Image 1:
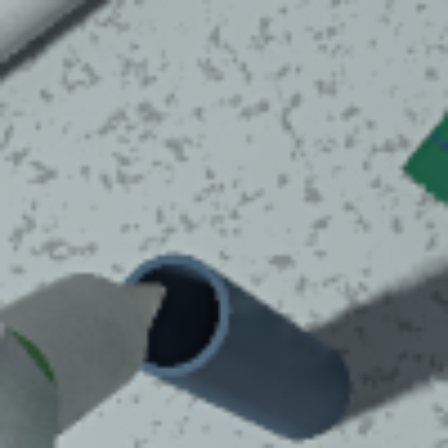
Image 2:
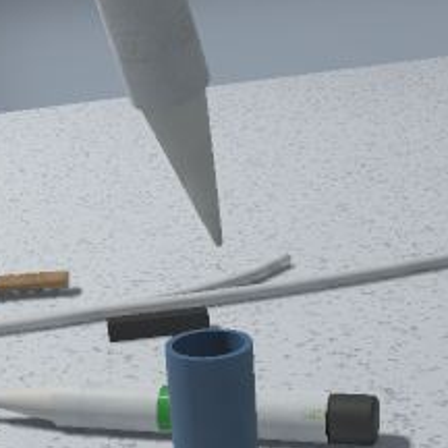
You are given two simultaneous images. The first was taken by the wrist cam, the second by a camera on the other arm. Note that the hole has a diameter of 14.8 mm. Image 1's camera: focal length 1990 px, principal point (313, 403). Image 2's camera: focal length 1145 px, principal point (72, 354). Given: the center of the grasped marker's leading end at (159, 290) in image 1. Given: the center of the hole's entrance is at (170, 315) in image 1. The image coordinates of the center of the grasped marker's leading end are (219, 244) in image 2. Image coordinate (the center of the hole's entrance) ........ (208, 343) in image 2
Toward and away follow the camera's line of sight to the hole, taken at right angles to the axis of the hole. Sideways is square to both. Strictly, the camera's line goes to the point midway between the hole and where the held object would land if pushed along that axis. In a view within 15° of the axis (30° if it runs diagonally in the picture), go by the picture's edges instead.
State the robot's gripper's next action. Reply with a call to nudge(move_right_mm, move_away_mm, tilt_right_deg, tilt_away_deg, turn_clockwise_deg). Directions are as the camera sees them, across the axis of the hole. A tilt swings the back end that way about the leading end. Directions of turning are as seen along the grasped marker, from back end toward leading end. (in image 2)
nudge(-3.4, 6.2, 12, 19, 0)
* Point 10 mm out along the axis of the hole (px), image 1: (143, 300)
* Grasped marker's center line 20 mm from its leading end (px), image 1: (118, 316)
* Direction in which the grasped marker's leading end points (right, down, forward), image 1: [0.17, -0.21, 0.96]
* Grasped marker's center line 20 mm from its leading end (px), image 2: (191, 155)
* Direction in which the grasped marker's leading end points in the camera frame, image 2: [0.33, 0.74, 0.59]
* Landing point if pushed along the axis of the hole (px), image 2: (226, 353)
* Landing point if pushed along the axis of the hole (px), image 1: (216, 324)
